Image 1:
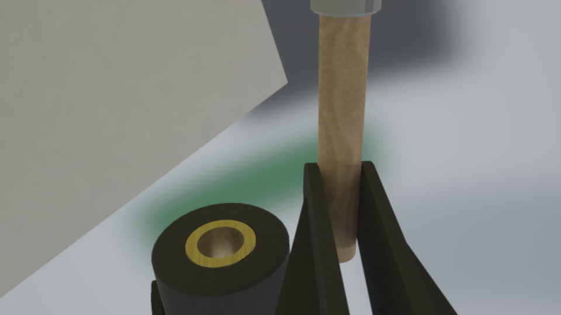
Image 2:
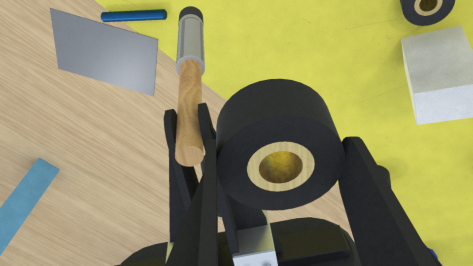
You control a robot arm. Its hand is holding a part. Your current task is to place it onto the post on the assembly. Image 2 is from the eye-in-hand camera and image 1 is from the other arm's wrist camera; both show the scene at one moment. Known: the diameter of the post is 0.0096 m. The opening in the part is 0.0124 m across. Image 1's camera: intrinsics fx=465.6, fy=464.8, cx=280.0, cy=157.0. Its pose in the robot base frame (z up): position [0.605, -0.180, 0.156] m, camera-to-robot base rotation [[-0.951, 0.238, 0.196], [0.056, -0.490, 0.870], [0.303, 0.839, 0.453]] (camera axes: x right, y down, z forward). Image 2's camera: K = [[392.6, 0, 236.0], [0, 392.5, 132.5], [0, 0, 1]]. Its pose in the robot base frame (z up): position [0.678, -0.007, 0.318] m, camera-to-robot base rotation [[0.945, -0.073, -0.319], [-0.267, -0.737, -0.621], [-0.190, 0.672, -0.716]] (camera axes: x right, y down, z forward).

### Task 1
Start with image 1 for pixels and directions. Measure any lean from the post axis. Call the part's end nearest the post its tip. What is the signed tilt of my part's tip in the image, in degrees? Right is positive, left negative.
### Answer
-2°
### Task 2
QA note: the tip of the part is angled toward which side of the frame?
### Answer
Left
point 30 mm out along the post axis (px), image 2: [188, 230]
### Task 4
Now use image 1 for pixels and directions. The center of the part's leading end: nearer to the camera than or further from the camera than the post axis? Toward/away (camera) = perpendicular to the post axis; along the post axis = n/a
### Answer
further
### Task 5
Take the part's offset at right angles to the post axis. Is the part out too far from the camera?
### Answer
Yes
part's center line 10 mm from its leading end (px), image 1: [225, 270]
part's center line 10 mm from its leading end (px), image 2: [276, 146]
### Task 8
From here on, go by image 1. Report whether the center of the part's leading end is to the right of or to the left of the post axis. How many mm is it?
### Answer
29 mm left
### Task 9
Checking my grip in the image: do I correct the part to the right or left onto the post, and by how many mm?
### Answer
Right, 29 mm
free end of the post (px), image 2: [189, 156]
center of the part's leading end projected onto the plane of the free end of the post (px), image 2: [272, 123]
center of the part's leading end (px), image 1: [220, 241]
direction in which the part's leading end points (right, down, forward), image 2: [-0.04, -0.61, 0.79]
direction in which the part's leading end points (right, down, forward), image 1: [-0.06, -0.86, -0.51]
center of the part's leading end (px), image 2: [272, 126]
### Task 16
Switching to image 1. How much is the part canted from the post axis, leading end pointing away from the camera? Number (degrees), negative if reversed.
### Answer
-2
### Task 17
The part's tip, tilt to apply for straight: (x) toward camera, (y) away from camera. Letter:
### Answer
y
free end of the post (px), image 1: [336, 250]
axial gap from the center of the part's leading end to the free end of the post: 1 mm
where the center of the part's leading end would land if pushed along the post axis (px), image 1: [220, 237]
